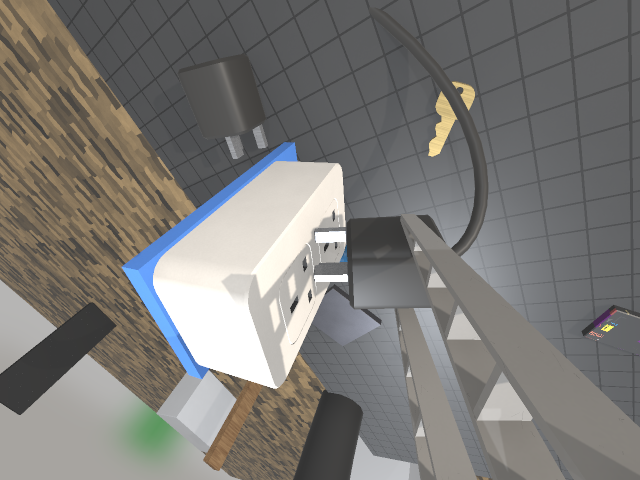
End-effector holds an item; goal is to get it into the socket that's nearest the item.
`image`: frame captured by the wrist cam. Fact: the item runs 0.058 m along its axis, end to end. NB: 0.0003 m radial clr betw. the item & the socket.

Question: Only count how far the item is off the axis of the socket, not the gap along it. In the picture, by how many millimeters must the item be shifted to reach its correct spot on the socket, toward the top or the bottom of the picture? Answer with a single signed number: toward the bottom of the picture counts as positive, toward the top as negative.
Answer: +15.6 mm
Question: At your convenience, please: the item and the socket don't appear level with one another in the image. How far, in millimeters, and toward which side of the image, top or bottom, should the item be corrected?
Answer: Toward the bottom, 15.6 mm
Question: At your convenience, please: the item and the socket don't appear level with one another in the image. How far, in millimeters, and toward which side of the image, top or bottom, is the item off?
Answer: Toward the top, 15.6 mm
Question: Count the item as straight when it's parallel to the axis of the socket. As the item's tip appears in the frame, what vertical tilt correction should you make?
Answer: Tip tilted up
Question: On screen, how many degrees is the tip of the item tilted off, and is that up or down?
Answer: 11.4°, down
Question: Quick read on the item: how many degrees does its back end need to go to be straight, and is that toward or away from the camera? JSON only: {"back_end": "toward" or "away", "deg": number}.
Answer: {"back_end": "toward", "deg": 11.8}
